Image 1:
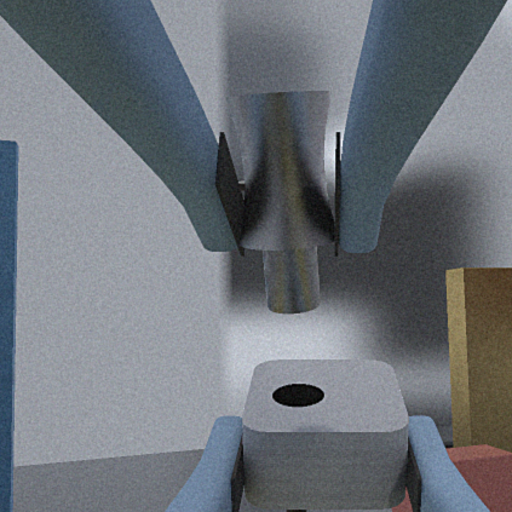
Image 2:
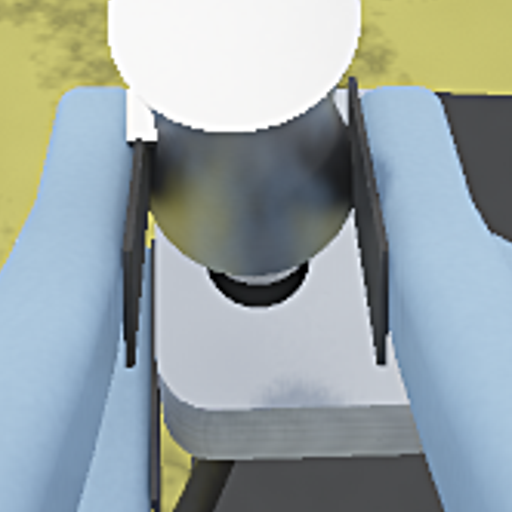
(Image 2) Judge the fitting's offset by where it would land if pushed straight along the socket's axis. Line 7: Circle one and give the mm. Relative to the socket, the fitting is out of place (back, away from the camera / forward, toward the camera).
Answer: Forward, toward the camera, 6.6 mm
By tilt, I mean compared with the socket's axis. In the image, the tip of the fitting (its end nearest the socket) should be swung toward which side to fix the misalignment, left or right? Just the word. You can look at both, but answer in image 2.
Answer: left
